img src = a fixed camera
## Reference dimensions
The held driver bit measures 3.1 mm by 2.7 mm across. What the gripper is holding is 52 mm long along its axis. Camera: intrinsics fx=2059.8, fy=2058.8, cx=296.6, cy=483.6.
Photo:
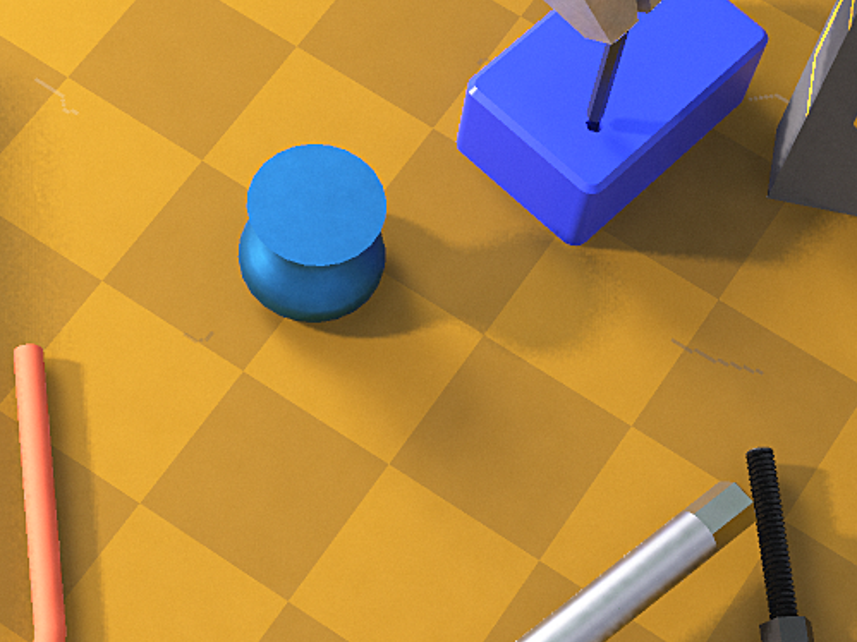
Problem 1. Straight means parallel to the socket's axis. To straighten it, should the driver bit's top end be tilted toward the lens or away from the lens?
Away from the lens, 1.7 degrees.
